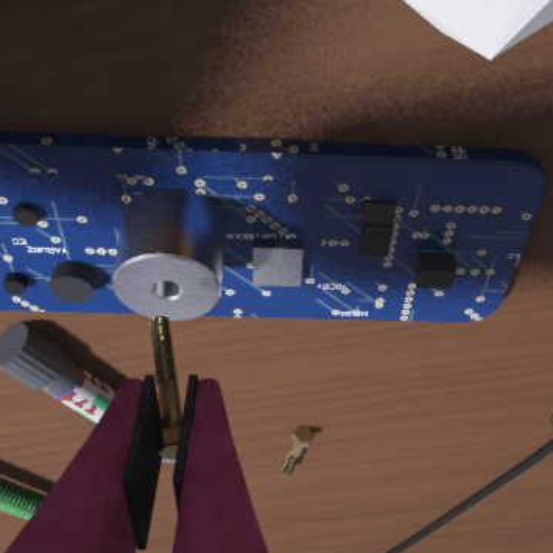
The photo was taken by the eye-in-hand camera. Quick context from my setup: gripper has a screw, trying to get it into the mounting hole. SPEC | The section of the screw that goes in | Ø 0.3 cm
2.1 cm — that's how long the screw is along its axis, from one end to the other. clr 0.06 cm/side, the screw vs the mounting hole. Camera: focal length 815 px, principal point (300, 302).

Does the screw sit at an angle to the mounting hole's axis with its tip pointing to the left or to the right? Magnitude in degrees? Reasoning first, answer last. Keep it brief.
Tip at (159, 321)
20 mm back along its center line: (175, 445)
If it were straight, that would be at (143, 443)
The difference has a component of 31.5 px to the right
At about 7.55 px/mm, that's 31.5 / 7.55 = 4.2 mm
Its rear end leans asin(4.2 / 20) = 12° that way, so its tip points to the left
So: Left, 12°
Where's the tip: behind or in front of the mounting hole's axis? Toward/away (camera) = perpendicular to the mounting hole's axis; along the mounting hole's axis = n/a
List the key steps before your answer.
Tip at (159, 321), mounting hole at (166, 290)
Gap along the axis ≈ 8.5 mm
Pushed straight in, it lands at (165, 276)
Its miss has a component of 14.3 px toward the viewer
Scale that way ≈ 3.91 px/mm
Offset = 14.3 / 3.91 = 3.7 mm
So: In front
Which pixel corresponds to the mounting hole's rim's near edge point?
(167, 282)
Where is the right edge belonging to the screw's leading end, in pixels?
(169, 320)
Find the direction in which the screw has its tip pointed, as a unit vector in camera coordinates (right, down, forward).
[-0.20, -0.82, 0.53]
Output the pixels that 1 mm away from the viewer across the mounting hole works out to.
3.8
